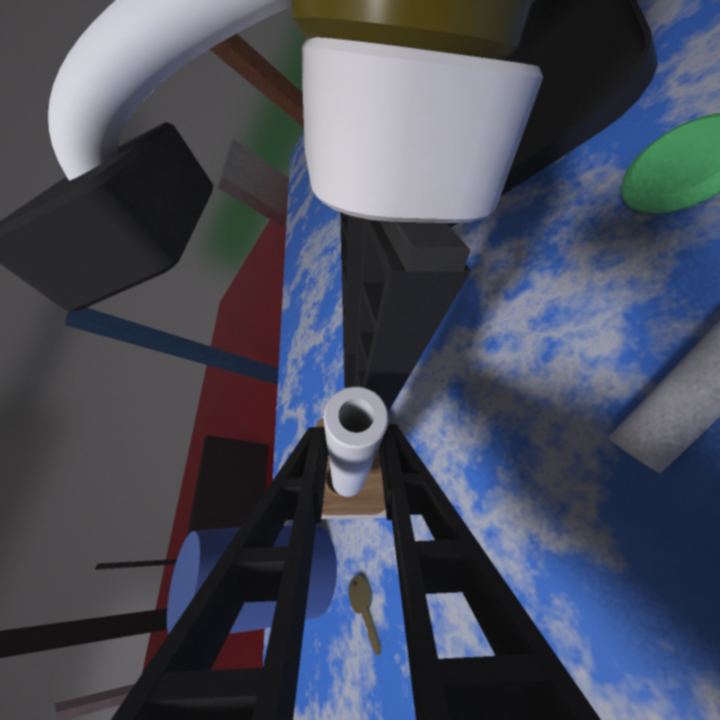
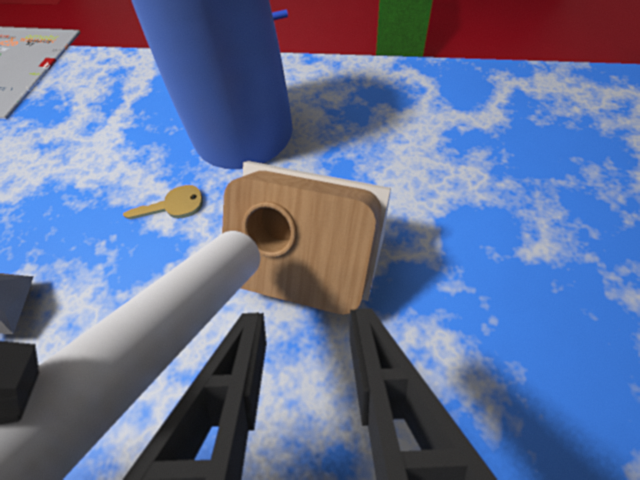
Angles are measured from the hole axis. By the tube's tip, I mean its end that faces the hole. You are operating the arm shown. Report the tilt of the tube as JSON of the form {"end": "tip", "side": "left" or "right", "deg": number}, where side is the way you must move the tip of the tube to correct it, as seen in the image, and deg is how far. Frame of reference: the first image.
{"end": "tip", "side": "right", "deg": 2}
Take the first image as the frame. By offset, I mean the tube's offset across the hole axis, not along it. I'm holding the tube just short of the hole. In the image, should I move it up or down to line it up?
up
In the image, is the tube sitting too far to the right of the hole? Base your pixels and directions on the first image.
Yes
